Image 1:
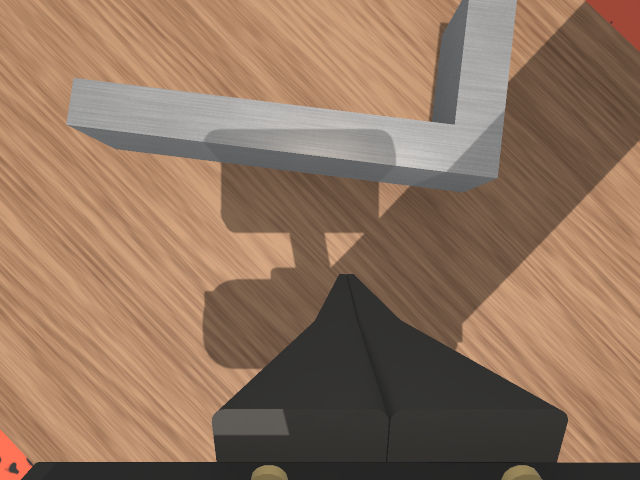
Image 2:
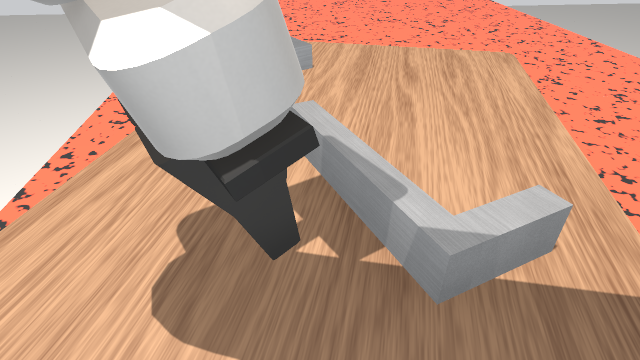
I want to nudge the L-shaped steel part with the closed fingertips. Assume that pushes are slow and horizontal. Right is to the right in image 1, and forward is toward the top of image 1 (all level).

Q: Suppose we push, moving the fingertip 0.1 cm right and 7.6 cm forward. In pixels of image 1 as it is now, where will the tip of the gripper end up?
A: [348, 101]

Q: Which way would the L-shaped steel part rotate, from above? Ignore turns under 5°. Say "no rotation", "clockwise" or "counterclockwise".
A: counterclockwise
